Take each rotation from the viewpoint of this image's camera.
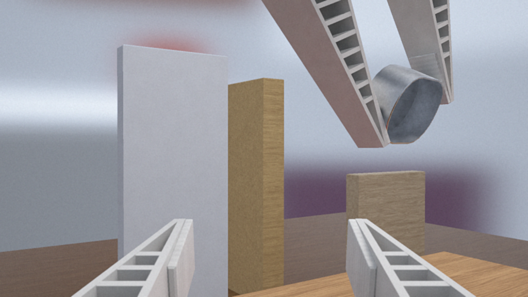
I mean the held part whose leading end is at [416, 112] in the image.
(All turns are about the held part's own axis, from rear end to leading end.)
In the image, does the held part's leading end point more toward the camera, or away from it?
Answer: toward

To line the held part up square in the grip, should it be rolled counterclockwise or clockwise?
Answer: counterclockwise

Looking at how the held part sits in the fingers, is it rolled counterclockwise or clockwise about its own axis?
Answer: clockwise
